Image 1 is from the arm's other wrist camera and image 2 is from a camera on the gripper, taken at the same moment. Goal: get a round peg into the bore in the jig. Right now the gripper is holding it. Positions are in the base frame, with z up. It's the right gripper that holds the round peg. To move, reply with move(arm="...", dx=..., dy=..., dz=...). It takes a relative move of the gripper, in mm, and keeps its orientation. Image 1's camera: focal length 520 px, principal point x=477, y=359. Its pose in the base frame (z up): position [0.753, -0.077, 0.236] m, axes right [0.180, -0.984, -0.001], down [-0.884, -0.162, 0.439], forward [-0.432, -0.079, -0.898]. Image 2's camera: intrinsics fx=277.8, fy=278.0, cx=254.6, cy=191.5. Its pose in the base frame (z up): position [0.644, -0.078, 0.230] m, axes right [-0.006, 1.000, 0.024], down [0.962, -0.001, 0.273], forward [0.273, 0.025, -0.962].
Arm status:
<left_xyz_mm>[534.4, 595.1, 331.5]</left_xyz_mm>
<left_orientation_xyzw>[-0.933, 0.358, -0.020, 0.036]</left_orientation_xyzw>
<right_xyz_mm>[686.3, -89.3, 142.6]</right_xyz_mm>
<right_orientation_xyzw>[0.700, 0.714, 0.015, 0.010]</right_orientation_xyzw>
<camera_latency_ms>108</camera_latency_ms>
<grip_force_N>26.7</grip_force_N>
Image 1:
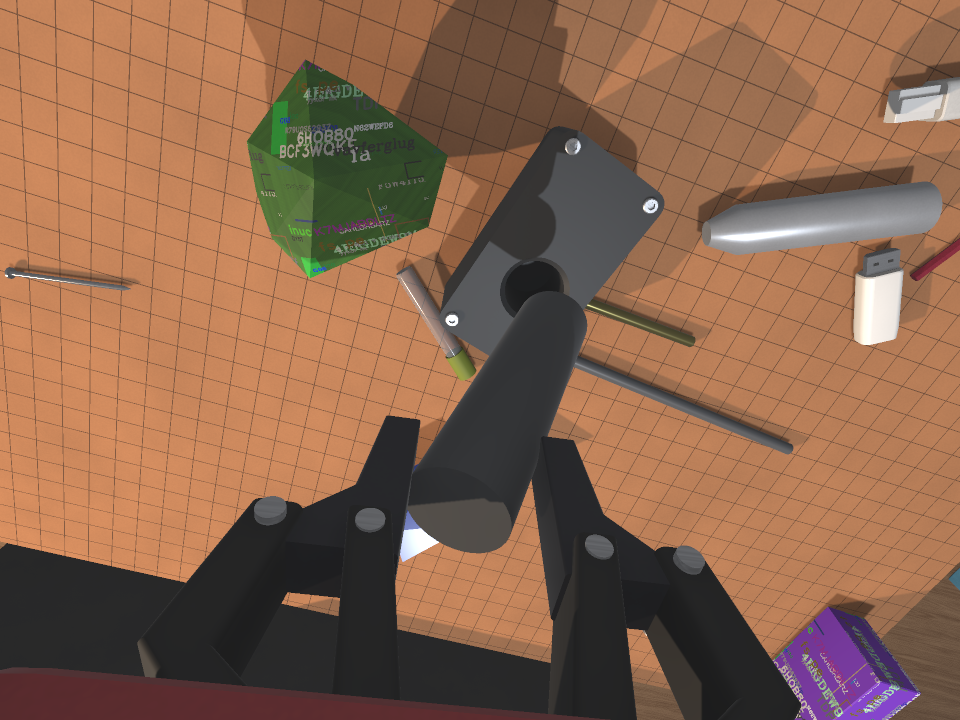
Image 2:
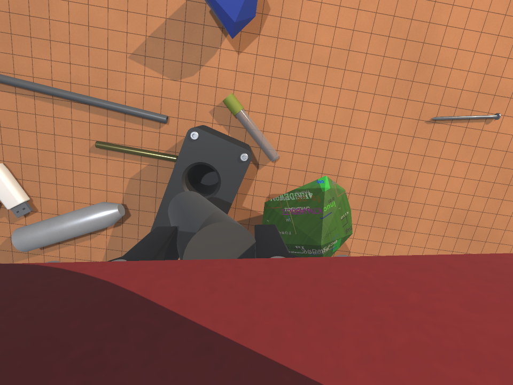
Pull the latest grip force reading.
26.7 N
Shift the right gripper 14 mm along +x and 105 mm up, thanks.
move(arm="right", dx=14.0, dy=0.0, dz=105.0)
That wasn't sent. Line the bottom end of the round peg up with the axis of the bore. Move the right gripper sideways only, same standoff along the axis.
move(arm="right", dx=-5.3, dy=-0.4, dz=0.0)
